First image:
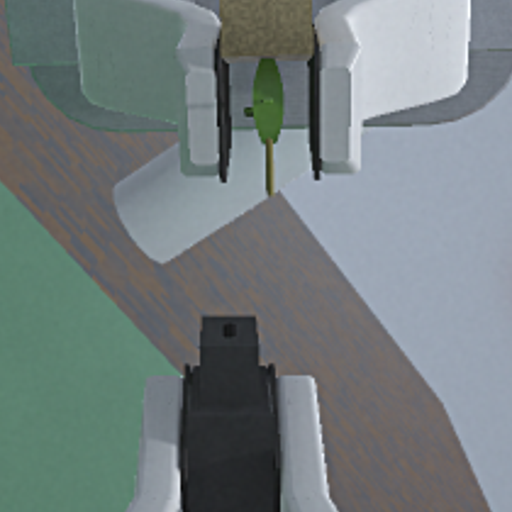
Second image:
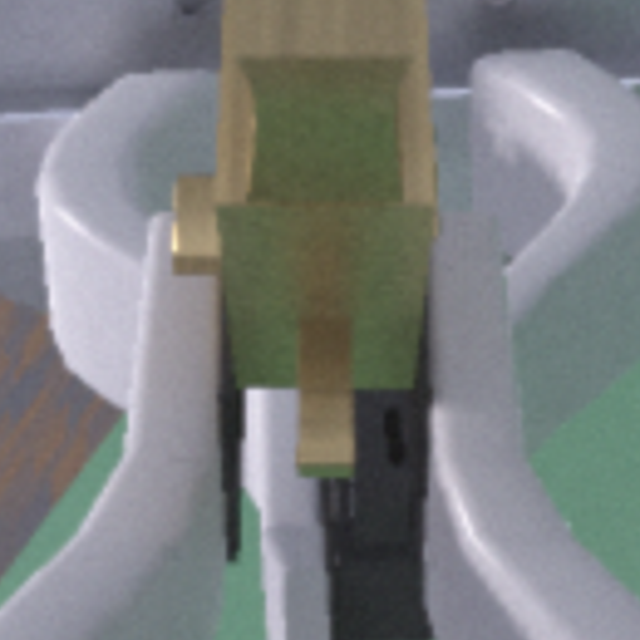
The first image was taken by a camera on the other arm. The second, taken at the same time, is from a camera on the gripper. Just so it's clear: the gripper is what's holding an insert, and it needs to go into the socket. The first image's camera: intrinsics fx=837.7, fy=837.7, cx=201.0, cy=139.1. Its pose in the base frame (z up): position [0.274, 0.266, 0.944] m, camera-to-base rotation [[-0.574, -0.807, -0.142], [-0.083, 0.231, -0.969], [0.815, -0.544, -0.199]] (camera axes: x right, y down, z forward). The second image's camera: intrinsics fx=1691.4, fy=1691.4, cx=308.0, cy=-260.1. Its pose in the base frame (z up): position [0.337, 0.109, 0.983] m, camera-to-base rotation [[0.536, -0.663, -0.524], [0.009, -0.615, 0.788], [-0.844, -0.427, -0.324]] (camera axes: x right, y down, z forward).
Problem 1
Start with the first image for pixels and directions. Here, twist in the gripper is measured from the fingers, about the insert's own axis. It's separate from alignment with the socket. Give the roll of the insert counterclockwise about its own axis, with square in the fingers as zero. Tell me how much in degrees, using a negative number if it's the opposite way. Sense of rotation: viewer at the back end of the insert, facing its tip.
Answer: 0
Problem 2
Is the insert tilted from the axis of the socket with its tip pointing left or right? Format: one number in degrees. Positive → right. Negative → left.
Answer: 1
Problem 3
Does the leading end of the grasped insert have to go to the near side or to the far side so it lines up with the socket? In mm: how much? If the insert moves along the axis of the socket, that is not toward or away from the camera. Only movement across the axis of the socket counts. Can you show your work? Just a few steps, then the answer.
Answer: The first image: tip at (270, 195), socket at (229, 330)
The second image: tip at (324, 384), socket at (394, 436)
Let g be the gap along the axis, d the offset away from the first image's camera, and s the offset to the right in the first image
s ≈ 5.0 mm
In the first image it looks 15.6 mm out along the axis: 0.93 g + 0.36 d - 0.01 s = 15.6
In the second image it looks 3.0 mm out along the axis: 0.42 g - 0.91 d - 0.07 s = 3.0
Solving: g = 15.5 mm, d = 3.5 mm
Answer: 3.5 mm to the near side
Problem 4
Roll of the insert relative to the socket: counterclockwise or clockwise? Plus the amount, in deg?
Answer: 3° clockwise
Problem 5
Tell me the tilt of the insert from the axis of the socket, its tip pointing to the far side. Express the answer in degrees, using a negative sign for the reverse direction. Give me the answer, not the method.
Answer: -6
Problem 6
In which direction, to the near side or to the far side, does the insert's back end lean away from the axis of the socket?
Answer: Far side
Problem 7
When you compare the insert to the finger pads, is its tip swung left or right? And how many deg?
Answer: 0°
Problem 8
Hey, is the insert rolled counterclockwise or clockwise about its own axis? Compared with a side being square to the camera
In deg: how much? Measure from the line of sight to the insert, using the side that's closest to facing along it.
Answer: Hard to tell from this view: probably between 26° clockwise and 7° counterclockwise. A closer look or another angle would help.
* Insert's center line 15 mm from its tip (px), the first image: (267, 68)
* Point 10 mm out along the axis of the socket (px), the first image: (228, 247)
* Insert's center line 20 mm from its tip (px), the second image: (324, 257)
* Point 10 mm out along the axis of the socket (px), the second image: (395, 372)
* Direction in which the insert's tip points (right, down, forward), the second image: [0.01, 0.65, 0.76]
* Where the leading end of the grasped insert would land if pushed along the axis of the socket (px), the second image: (328, 484)
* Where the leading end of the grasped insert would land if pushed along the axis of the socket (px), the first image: (271, 320)
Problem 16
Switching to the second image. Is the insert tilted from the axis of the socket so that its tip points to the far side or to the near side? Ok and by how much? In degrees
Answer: 6° to the far side
